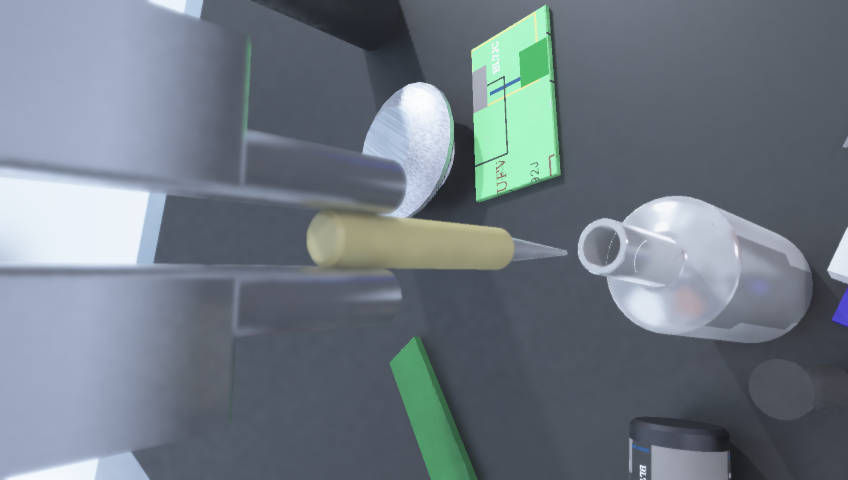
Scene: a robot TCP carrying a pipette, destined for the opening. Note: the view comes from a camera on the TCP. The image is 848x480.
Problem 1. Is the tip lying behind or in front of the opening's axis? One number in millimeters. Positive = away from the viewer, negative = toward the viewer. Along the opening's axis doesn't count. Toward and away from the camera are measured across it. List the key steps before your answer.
Tip at (565, 252), opening at (601, 246)
Gap along the axis ≈ 19.7 mm
Pushed straight in, it lands at (602, 261)
Its miss has a component of 5.6 px toward the viewer
Scale that way ≈ 2.71 px/mm
Offset = 5.6 / 2.71 = 2.1 mm
Final answer: -2.1
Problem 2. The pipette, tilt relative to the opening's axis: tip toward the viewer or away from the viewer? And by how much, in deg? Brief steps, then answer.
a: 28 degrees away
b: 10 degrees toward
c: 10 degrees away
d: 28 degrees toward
Tip at (565, 252)
50 mm back along its center line: (463, 246)
If it were straight, that would be at (441, 223)
The difference has a component of 24.3 px toward the viewer
At about 2.81 px/mm, that's 24.3 / 2.81 = 8.6 mm
Its back end leans asin(8.6 / 50) = 10° that way, so its tip points away from the viewer
Final answer: c
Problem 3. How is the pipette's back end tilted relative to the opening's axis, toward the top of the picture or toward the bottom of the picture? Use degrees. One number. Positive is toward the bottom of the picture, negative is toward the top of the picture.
5
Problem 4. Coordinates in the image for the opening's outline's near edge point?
(619, 250)
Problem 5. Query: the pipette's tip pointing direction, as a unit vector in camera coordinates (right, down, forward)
[0.66, 0.05, 0.75]
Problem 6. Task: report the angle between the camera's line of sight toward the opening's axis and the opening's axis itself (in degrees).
34
